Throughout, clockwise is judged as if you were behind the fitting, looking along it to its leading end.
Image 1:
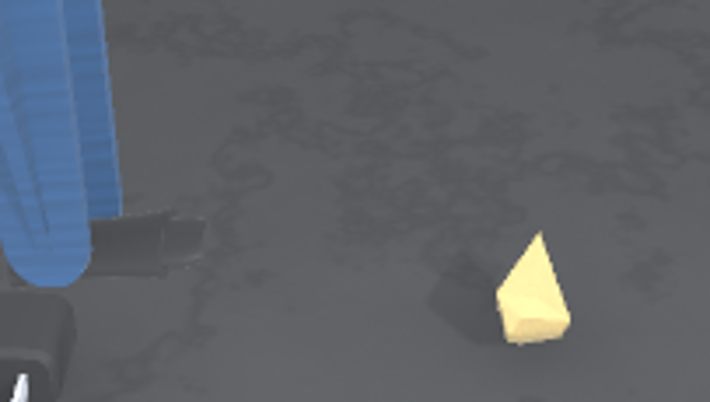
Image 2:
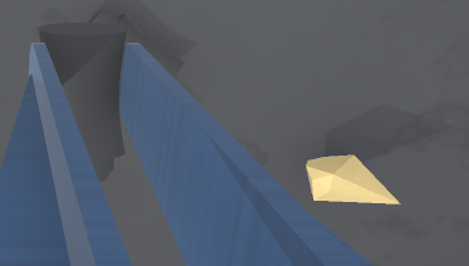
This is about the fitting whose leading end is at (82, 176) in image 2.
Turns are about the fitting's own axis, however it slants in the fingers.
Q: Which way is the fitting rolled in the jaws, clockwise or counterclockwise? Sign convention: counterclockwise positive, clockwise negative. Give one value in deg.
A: -12.7
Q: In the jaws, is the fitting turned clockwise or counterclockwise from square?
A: Clockwise
